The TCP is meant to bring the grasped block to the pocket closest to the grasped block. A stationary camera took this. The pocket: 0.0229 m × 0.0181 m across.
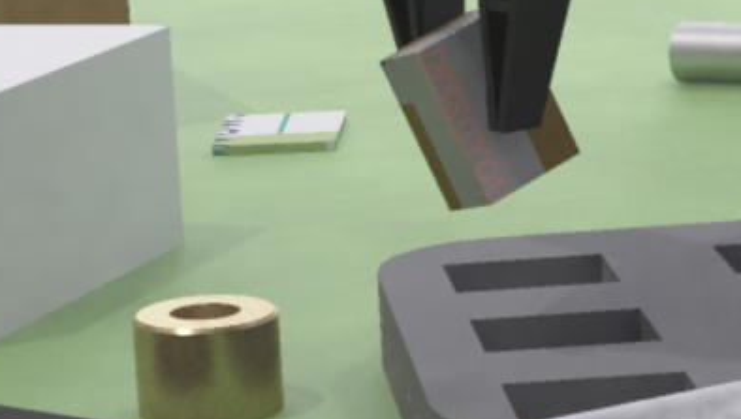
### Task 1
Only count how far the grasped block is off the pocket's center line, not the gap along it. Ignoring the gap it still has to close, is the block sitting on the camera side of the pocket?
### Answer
Yes

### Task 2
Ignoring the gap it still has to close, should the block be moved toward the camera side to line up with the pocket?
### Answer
No

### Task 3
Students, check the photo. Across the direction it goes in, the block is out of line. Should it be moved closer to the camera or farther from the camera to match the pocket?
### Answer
Farther

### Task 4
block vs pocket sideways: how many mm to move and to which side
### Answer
5 mm, right

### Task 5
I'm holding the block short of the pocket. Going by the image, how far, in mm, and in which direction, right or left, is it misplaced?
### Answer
5 mm, left

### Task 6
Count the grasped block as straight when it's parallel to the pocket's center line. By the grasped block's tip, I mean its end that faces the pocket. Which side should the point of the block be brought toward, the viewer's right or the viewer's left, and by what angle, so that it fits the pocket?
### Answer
The viewer's left, 22.1°

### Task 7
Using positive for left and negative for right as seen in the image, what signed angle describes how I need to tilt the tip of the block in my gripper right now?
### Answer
22.1°

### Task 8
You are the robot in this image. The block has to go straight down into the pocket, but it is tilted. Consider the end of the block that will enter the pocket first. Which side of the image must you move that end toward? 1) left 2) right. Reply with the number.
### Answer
1
